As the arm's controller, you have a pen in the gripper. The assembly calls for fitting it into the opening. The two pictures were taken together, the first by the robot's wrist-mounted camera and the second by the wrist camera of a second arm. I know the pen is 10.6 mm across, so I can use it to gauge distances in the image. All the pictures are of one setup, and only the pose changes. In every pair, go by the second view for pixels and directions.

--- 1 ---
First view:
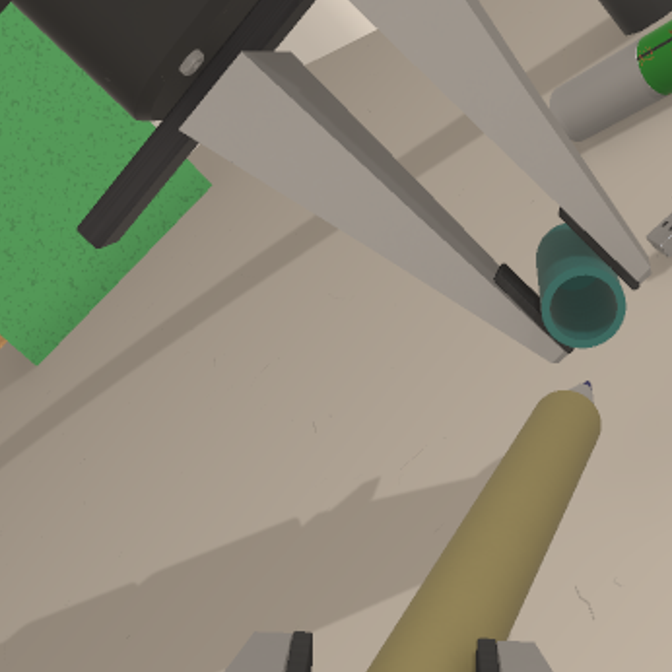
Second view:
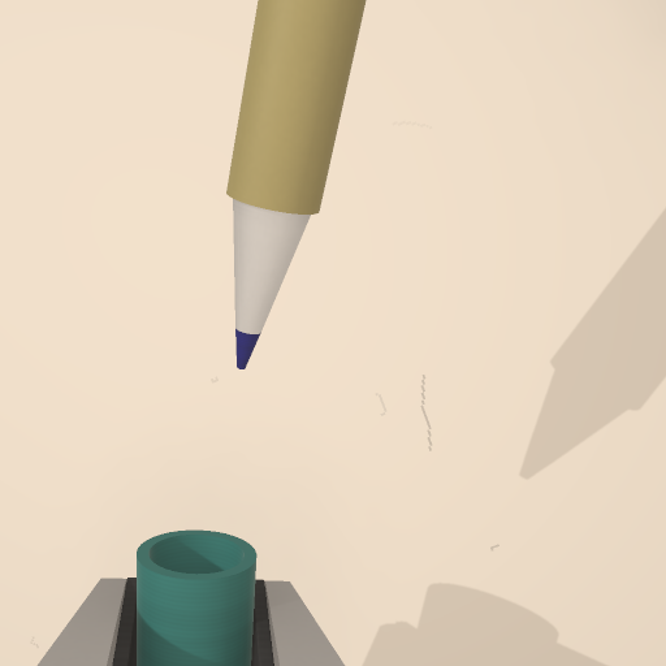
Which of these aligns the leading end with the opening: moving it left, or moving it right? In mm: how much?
left, 4.8 mm

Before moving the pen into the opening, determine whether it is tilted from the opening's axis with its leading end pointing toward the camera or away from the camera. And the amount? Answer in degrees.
away, 11°

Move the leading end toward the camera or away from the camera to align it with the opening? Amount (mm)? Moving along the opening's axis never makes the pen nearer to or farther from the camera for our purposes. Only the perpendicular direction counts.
toward, 4.0 mm
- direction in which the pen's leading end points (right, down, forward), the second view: [-0.18, 0.86, 0.47]

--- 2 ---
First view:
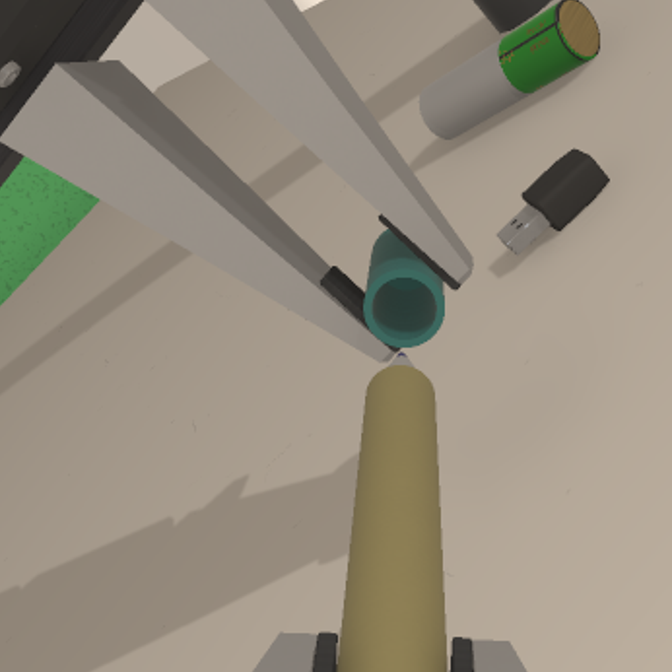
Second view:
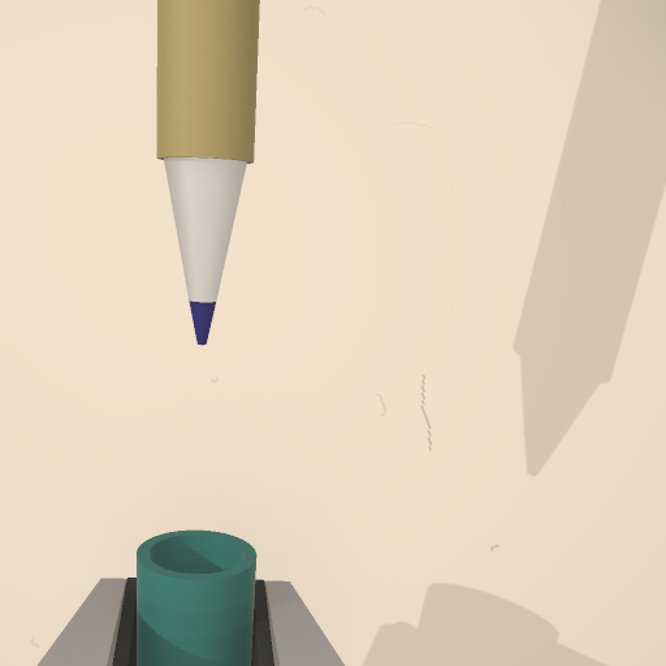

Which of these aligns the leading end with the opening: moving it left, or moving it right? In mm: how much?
0.0 mm

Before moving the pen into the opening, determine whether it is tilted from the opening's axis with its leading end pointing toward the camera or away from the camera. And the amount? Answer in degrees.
0°

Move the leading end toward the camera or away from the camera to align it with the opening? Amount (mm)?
away, 0.1 mm
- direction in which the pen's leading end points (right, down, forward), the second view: [-0.04, 0.95, 0.30]

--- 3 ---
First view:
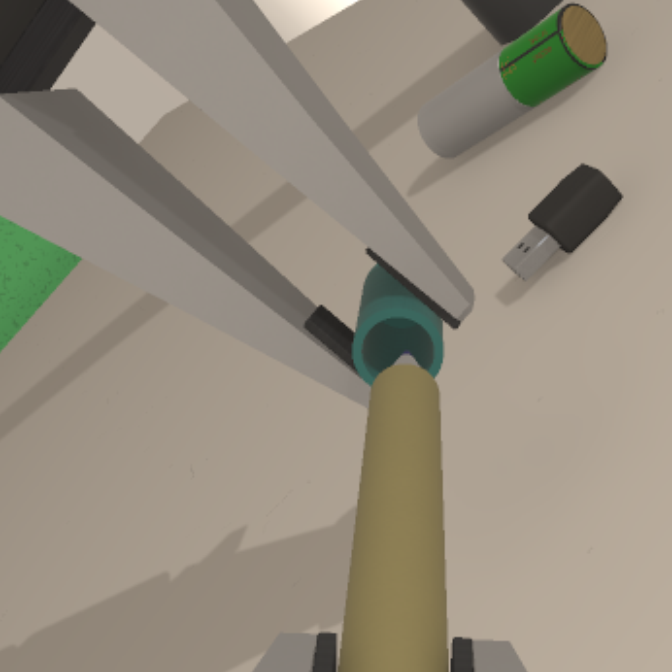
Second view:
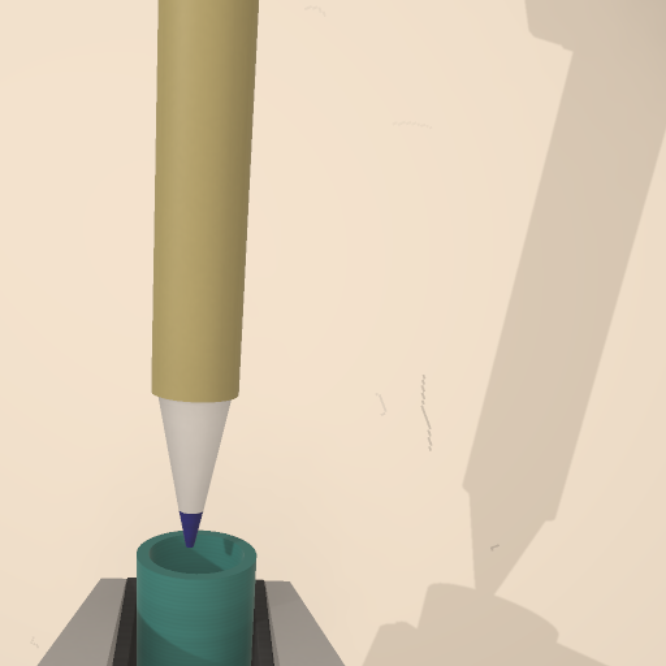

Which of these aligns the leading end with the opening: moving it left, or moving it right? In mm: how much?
right, 0.9 mm

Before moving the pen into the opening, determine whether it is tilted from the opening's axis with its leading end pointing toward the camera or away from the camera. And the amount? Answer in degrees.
toward, 1°

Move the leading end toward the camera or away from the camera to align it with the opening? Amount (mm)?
toward, 1.2 mm
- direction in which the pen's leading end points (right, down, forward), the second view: [-0.05, 0.95, 0.30]

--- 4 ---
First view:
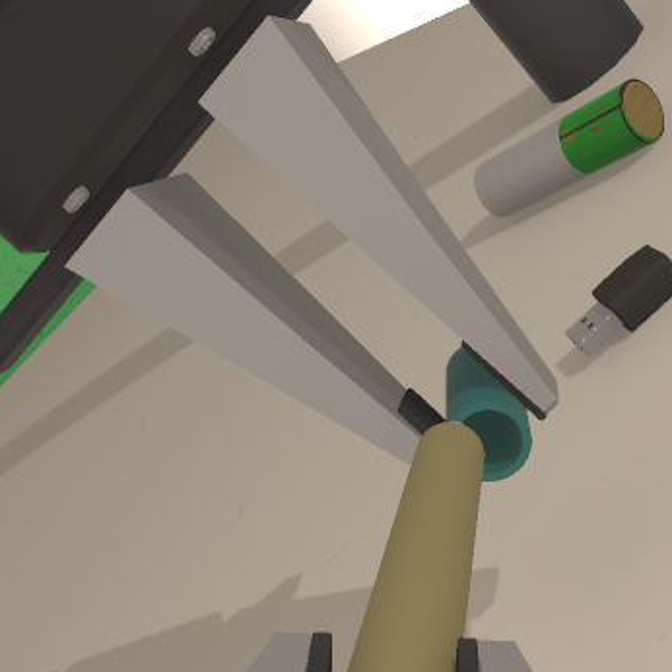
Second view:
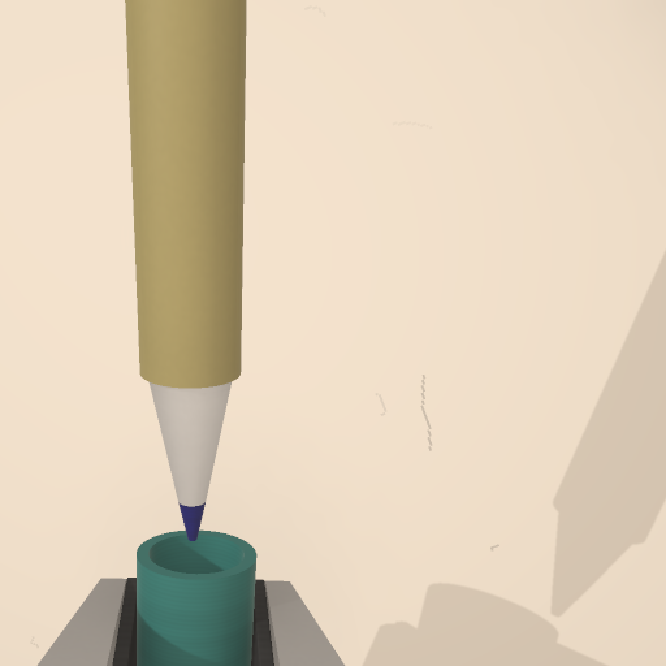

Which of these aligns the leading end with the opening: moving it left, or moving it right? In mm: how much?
right, 0.6 mm

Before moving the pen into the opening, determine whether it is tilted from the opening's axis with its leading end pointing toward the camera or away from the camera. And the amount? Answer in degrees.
away, 7°

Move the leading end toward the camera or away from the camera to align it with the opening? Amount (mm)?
away, 8.2 mm
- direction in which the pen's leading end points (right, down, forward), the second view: [-0.02, 0.91, 0.42]

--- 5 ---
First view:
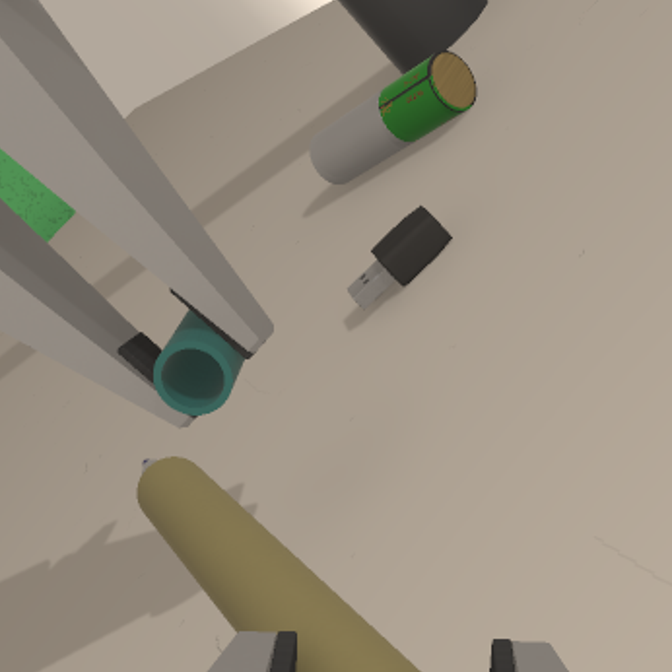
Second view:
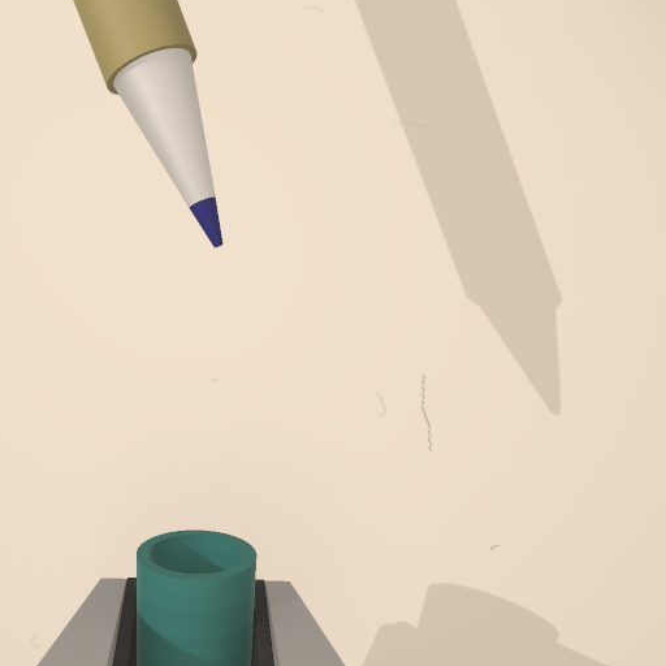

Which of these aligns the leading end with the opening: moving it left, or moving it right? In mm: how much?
left, 1.6 mm

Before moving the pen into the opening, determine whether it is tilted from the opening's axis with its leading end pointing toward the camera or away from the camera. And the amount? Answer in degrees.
toward, 12°

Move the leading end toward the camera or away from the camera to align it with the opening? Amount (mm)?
0.0 mm
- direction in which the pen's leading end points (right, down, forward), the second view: [0.36, 0.93, 0.12]
